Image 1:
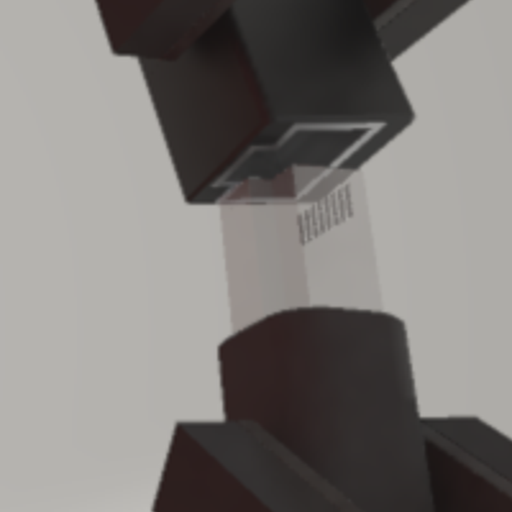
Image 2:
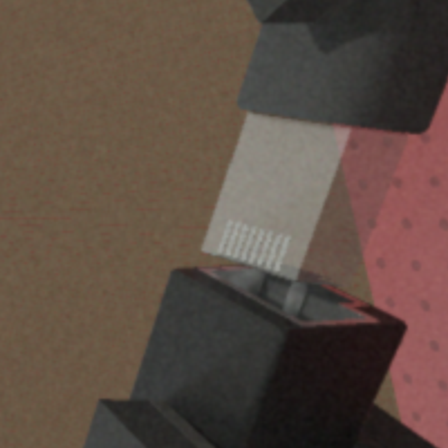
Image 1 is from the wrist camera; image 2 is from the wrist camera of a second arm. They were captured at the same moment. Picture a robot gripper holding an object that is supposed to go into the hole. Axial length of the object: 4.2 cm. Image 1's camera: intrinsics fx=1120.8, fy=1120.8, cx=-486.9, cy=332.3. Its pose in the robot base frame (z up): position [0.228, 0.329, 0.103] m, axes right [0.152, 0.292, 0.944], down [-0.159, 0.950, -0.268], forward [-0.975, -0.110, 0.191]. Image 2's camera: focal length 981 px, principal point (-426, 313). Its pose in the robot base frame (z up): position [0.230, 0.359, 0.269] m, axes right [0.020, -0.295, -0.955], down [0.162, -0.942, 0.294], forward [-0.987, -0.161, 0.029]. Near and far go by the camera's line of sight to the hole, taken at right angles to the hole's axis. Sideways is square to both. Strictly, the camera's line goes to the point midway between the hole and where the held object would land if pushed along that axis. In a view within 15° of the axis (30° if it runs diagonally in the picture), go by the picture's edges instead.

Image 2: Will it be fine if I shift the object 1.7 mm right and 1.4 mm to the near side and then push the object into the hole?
No. Swing the object's rear end 10 degrees to the near side, pivoting on its leading end. Then make that move, and guide it straight in.
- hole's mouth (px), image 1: (295, 165)
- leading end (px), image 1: (288, 192)
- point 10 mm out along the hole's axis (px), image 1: (329, 251)
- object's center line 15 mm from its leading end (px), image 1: (305, 332)
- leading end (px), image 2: (272, 268)
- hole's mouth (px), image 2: (284, 293)
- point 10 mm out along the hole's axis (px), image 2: (320, 199)
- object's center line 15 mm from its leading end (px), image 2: (325, 121)
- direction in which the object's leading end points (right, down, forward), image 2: [-0.13, 0.95, 0.30]
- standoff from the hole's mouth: 1.8 mm
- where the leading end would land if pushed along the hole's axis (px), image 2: (266, 284)
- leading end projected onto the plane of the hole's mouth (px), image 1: (282, 177)
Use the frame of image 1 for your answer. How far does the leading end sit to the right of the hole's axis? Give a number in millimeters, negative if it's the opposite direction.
-1.3
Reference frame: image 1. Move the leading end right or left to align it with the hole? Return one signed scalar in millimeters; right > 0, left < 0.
1.3
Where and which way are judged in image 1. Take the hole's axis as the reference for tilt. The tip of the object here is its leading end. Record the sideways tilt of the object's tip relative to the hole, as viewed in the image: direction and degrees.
Right, 10°
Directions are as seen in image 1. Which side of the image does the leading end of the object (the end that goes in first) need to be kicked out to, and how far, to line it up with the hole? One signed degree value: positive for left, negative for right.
10°
